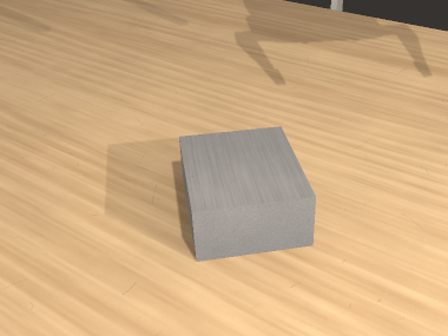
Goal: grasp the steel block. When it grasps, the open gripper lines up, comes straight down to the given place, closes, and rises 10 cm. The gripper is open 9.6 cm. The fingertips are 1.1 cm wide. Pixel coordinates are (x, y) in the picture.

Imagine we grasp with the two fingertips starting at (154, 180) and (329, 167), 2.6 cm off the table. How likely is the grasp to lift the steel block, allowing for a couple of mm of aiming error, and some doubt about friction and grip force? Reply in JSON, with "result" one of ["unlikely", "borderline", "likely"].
{"result": "likely"}
